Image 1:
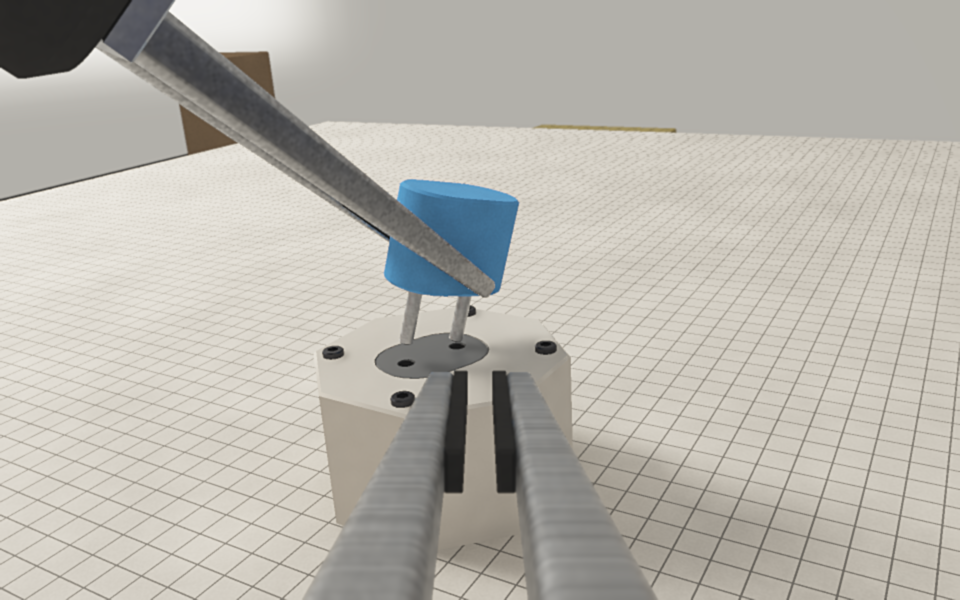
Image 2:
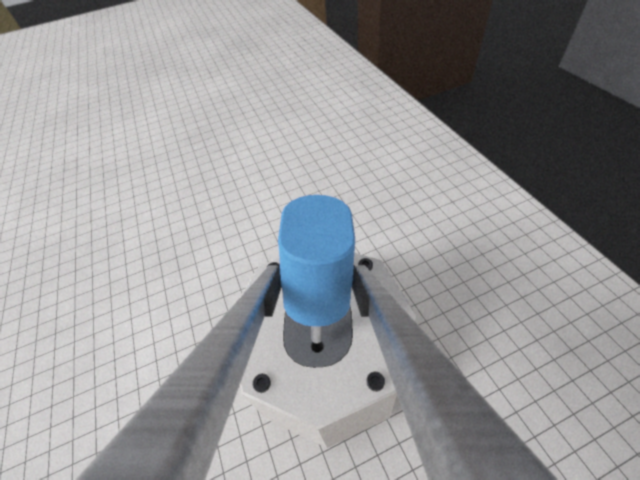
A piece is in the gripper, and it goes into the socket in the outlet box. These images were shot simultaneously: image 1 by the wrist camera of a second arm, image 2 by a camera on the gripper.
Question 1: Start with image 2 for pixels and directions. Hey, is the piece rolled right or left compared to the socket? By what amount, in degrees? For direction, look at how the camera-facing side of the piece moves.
1.5° right

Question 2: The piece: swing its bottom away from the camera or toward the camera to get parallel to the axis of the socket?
Away

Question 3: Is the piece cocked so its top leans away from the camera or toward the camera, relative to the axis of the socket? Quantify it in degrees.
13.3° away

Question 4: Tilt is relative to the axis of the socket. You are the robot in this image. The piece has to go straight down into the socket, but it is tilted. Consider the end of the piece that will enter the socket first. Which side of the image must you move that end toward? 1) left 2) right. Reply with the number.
2

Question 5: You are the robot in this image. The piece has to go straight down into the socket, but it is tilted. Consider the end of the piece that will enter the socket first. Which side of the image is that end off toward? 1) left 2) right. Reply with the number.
1
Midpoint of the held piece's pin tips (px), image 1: [431, 341]
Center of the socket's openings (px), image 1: [432, 354]
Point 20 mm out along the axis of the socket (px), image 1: [427, 294]
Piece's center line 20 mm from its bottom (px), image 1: [443, 280]
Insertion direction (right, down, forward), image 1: [0.06, 0.94, 0.35]
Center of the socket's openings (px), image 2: [317, 324]
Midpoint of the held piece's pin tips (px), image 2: [316, 319]
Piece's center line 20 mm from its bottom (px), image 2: [316, 284]
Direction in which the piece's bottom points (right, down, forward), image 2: [0.00, 0.80, 0.60]
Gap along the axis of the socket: 4.3 mm
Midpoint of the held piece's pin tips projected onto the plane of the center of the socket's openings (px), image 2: [317, 323]
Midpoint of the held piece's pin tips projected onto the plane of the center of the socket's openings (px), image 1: [432, 354]

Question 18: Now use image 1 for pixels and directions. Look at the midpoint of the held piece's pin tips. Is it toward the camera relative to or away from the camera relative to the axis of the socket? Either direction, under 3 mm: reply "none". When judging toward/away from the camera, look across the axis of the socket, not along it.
none
